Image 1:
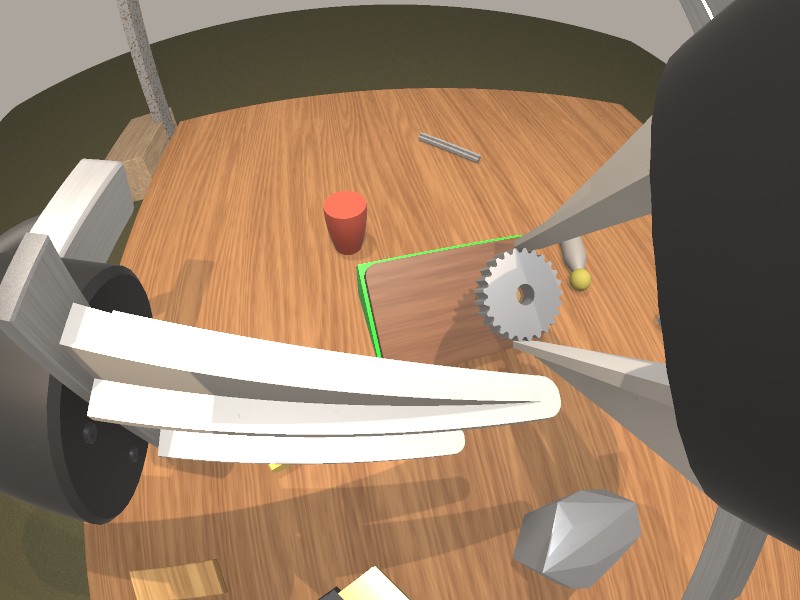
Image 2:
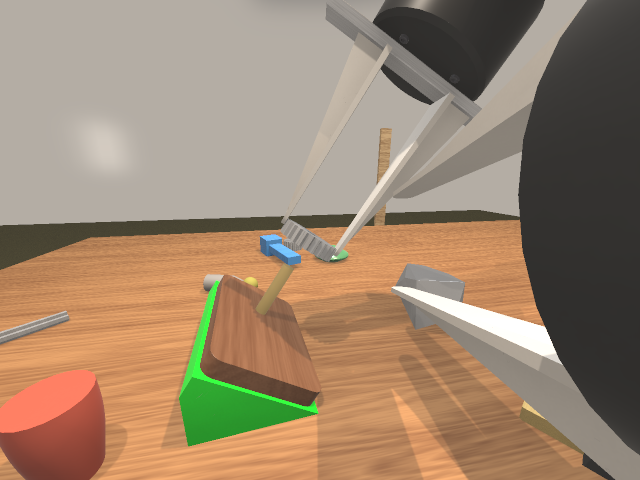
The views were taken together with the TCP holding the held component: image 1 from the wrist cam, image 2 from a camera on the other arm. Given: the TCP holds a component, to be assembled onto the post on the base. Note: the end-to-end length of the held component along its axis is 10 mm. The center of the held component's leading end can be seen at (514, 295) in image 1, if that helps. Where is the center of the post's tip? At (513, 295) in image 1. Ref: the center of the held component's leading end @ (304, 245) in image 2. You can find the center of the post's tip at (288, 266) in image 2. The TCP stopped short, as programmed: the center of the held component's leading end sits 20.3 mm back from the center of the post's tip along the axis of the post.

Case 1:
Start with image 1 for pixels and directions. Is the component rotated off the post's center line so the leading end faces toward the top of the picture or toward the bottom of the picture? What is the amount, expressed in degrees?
0 degrees
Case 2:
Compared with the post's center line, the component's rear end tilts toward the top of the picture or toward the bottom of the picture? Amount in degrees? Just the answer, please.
0 degrees
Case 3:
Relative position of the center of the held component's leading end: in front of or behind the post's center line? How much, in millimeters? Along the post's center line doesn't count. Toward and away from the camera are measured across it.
In front, 10 mm
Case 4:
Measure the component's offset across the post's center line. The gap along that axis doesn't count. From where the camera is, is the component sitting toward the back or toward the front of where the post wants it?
front
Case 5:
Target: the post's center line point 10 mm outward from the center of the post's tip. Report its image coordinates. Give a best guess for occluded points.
(522, 295)
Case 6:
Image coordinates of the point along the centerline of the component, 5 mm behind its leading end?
(520, 294)
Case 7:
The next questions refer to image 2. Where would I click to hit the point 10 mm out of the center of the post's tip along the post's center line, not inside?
(296, 255)
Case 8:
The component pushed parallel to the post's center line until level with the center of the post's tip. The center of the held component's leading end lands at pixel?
(289, 270)
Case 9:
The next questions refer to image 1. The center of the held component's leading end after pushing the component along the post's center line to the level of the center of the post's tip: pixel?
(494, 296)
